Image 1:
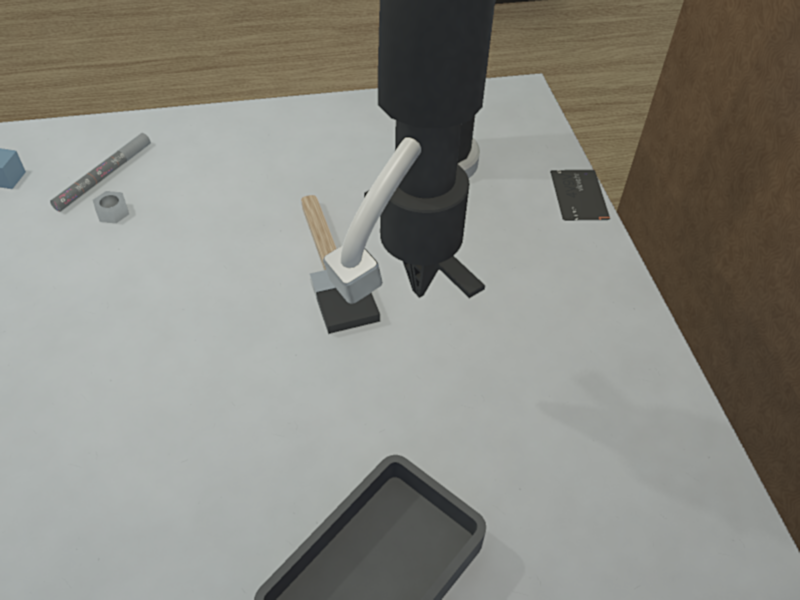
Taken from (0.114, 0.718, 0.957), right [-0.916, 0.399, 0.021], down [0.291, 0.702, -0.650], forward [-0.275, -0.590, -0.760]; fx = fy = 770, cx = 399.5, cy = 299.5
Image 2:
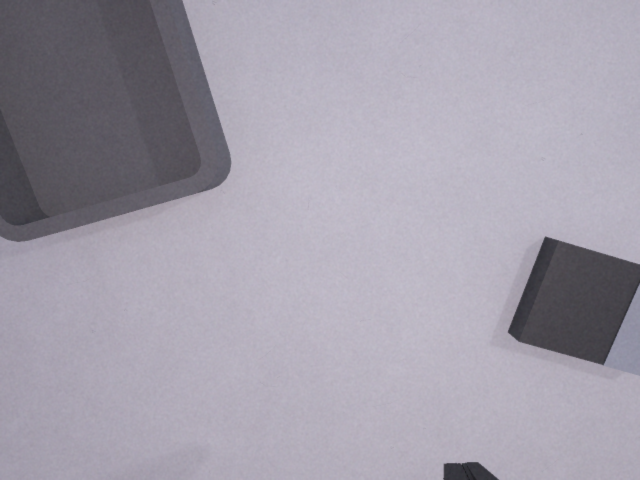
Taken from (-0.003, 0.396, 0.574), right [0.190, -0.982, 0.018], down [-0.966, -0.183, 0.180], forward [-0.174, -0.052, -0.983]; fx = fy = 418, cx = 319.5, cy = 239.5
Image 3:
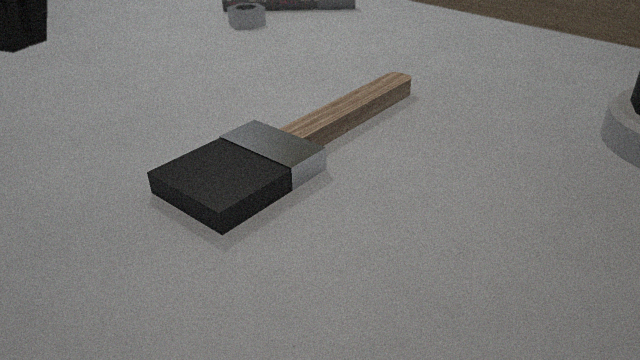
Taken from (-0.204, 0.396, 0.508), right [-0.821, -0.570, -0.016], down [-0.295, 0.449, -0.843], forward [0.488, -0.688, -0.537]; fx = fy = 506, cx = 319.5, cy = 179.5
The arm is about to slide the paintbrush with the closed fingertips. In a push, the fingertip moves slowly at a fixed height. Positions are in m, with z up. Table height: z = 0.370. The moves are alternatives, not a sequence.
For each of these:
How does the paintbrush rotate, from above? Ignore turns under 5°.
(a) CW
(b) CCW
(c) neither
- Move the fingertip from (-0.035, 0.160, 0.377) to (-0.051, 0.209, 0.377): a
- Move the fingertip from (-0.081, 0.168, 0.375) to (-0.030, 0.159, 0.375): b
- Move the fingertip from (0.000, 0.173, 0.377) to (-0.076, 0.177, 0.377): a
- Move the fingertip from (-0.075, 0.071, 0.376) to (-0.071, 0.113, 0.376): c
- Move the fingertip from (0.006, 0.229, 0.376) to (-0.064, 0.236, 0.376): b
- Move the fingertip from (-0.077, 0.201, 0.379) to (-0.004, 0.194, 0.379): b
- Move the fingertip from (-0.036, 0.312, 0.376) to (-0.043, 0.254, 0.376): c
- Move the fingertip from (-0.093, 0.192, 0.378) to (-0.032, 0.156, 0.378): b
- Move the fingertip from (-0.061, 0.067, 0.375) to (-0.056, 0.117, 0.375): c
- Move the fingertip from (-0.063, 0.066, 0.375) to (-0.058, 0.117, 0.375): c
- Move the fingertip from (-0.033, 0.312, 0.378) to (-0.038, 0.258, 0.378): c
